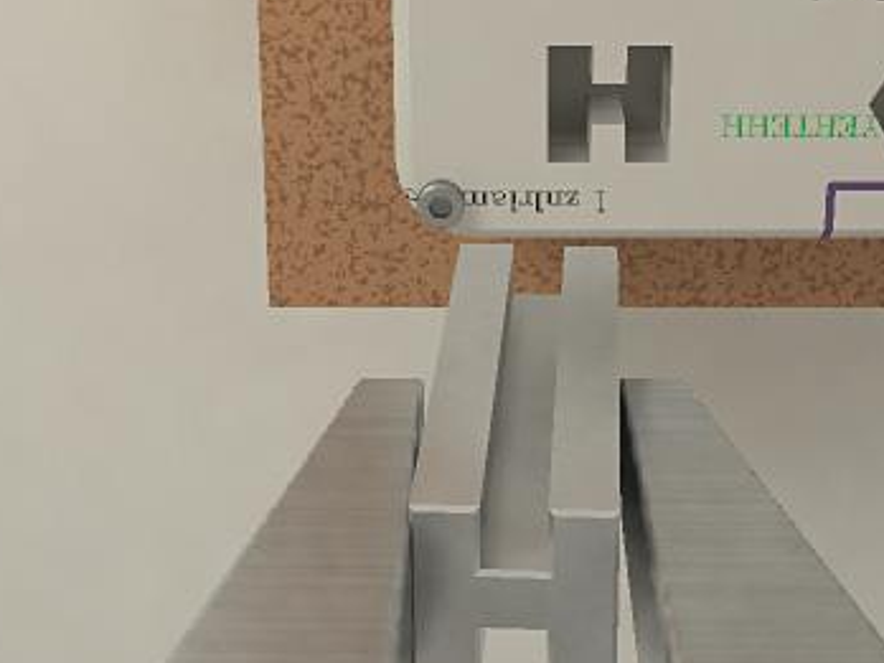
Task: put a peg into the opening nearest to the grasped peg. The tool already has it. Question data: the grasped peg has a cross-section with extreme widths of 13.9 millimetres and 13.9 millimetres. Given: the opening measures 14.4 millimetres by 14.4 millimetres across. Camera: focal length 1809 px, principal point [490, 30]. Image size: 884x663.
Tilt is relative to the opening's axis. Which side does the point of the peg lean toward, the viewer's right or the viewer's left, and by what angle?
The viewer's right, 4°
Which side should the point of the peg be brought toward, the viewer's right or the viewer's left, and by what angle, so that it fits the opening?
The viewer's left, 4°
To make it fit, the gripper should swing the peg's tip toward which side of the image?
Left
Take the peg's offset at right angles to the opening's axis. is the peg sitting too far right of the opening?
no
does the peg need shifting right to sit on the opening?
yes
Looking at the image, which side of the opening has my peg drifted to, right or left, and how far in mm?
Left, 9.7 mm
